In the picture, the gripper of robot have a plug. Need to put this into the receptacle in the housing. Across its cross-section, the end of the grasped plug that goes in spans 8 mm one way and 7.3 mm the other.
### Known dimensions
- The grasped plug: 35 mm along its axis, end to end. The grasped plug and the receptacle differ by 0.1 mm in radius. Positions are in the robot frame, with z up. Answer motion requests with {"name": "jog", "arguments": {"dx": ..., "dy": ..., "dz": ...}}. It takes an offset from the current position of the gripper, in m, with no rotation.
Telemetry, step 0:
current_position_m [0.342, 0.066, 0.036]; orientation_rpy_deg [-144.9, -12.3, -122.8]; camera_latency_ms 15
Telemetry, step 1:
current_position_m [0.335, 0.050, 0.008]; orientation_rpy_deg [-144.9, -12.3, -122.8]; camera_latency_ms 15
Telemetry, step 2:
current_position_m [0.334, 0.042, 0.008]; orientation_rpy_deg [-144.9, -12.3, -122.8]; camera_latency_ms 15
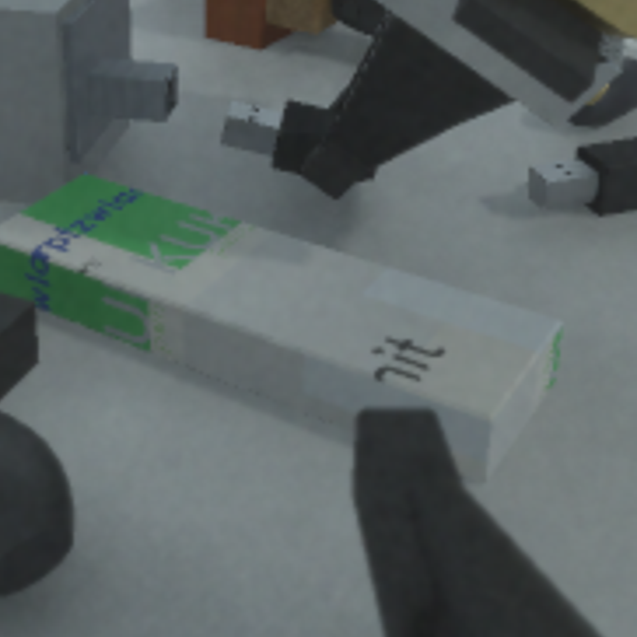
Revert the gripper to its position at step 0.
{"name": "jog", "arguments": {"dx": 0.008, "dy": 0.024, "dz": 0.028}}

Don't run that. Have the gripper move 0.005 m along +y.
{"name": "jog", "arguments": {"dx": 0.000, "dy": 0.005, "dz": 0.000}}

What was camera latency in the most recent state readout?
15 ms
